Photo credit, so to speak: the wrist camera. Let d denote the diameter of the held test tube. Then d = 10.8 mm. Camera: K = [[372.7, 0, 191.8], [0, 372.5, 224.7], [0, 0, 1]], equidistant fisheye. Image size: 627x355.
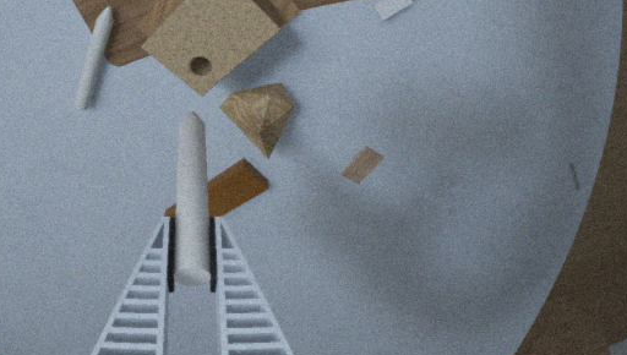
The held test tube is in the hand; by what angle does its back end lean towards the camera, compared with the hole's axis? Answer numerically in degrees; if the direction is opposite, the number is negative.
-1
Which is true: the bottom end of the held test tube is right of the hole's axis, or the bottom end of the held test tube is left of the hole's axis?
right
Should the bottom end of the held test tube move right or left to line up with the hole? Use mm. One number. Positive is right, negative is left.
-2.6
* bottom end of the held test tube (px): (192, 113)
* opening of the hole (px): (200, 67)
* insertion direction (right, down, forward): [0.15, -0.75, 0.64]
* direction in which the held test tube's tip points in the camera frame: [0.00, -0.79, 0.61]
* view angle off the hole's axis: 26 degrees
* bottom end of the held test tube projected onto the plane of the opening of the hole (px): (204, 71)
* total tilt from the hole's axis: 9 degrees
